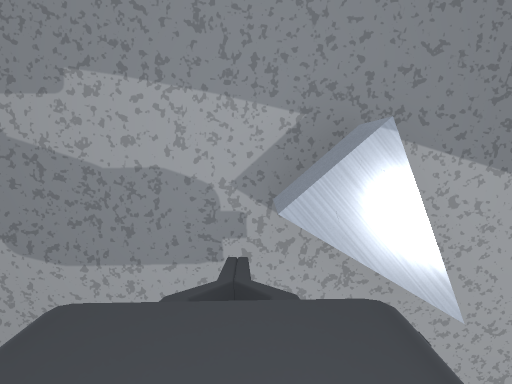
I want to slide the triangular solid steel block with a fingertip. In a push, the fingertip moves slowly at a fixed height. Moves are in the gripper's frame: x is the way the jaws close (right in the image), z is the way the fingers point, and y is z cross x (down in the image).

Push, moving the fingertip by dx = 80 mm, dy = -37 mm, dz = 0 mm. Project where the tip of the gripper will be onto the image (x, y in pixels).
[404, 196]

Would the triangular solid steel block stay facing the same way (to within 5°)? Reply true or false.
false

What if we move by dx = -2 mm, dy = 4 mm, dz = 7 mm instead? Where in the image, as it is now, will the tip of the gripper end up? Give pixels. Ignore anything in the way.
[235, 272]

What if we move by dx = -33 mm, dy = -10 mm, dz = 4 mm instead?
[172, 251]

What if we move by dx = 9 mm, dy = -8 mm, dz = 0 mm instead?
[256, 258]

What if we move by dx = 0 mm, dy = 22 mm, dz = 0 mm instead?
[239, 312]
